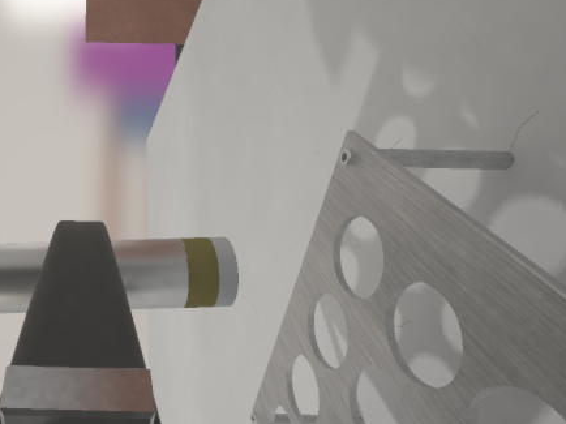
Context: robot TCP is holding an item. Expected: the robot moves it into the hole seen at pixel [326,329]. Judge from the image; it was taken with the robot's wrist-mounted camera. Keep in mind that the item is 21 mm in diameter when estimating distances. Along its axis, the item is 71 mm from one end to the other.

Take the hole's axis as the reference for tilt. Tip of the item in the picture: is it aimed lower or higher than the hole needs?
higher

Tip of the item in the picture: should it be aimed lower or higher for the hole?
lower

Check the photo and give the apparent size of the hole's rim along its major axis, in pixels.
78 px

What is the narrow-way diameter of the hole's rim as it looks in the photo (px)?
39 px

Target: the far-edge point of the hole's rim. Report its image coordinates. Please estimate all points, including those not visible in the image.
[307, 327]

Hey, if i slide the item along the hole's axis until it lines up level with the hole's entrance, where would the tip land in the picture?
[317, 273]

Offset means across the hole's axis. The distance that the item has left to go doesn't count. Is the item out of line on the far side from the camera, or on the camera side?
On the far side from the camera, 2.3 mm.

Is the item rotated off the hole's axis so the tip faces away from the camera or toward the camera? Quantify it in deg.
away, 1.4 deg

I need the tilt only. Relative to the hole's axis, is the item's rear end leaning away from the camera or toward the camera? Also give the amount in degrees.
toward, 1.4 deg

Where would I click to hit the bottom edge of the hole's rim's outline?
[329, 368]

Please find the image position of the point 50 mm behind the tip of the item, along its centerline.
[62, 276]

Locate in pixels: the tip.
[226, 271]
